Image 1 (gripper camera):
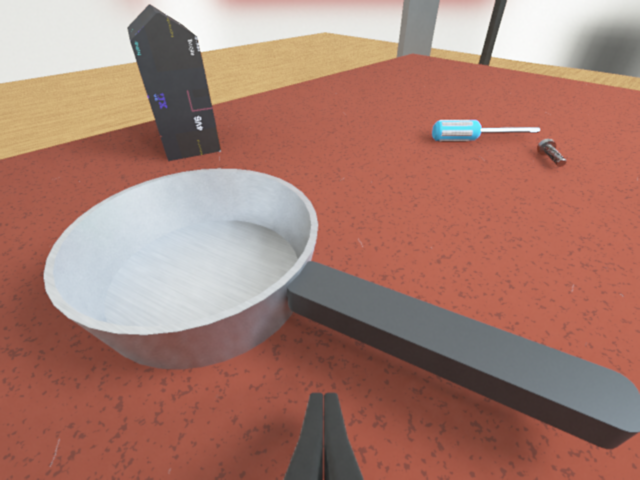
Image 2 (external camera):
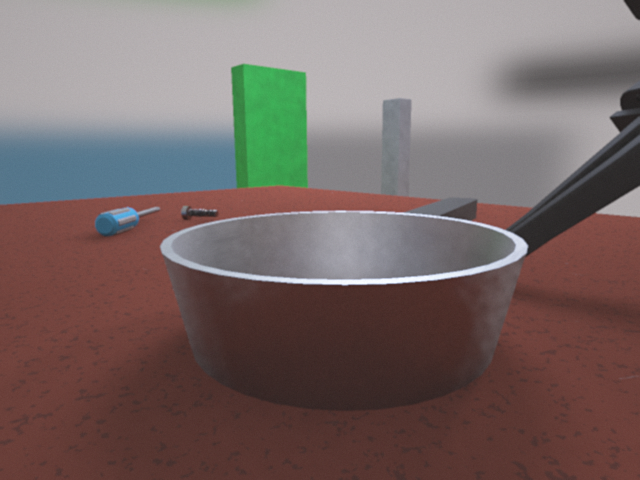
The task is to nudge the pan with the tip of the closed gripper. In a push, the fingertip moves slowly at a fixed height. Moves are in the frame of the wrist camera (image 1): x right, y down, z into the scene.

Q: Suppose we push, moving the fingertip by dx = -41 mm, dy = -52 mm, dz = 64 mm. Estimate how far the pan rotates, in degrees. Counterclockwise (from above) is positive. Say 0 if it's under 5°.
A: 18

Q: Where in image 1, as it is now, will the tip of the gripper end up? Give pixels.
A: [251, 264]

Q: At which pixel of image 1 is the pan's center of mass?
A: [218, 268]
